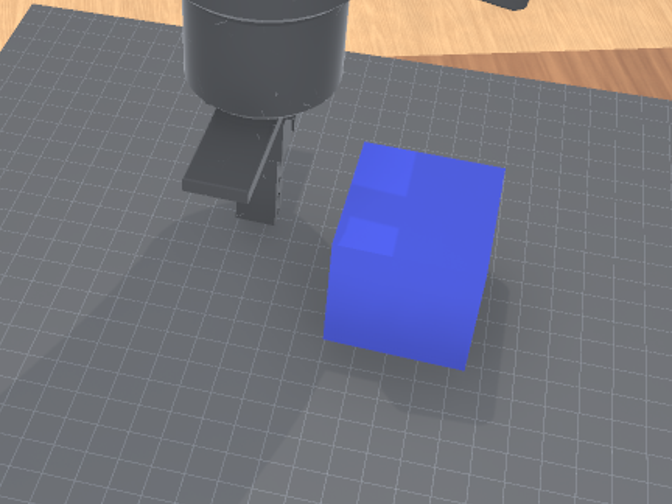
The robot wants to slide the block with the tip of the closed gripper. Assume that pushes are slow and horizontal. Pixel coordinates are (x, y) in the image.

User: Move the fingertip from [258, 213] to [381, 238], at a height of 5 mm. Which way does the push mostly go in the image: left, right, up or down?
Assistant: right

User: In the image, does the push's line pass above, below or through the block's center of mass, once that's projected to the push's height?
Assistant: Above it

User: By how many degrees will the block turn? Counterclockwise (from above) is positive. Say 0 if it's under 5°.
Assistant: -16
